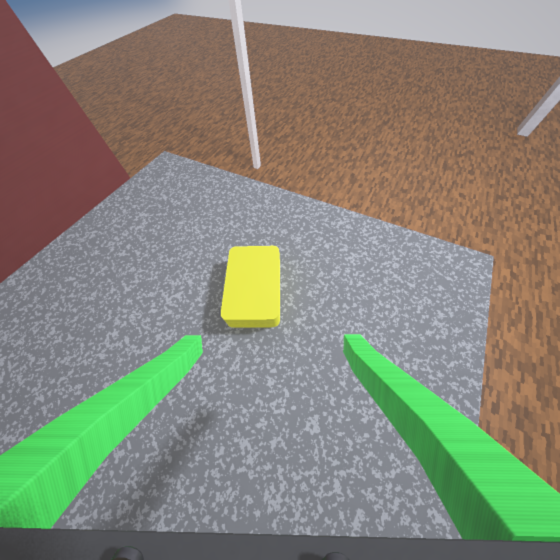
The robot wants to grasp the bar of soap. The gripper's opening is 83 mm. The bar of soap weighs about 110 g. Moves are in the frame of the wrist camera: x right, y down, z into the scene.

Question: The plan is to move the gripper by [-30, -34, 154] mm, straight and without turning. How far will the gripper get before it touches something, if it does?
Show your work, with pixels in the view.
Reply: Path of the gripper's tip: [271, 344] to [252, 282]
Height above the table: 106 mm to -11 mm
After 141 mm, a finger hits the table at [296, 290].
Answer: About 141 mm

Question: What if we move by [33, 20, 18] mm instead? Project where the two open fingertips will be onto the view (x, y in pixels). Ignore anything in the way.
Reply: [260, 366] and [386, 366]

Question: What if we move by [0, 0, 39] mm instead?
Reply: [219, 329] and [328, 328]
